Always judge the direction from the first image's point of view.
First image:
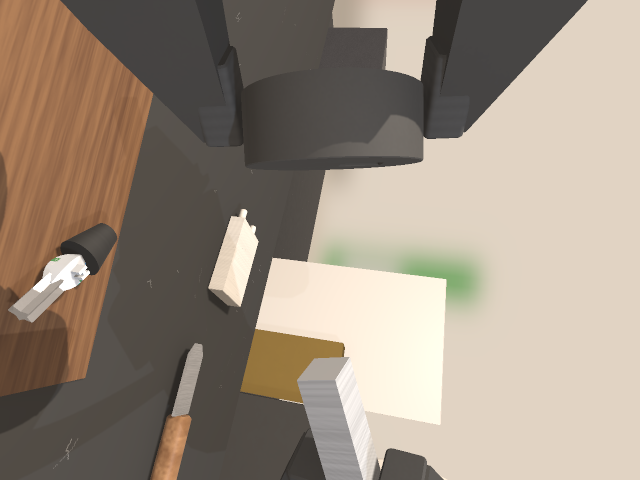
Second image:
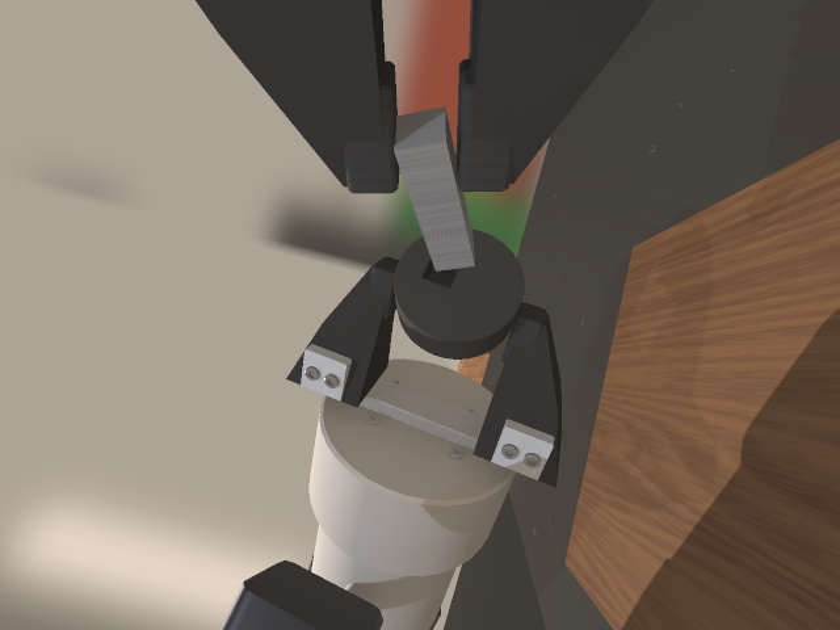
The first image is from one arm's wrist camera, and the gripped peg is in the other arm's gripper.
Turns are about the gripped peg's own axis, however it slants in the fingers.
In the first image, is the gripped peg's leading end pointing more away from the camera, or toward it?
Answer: toward
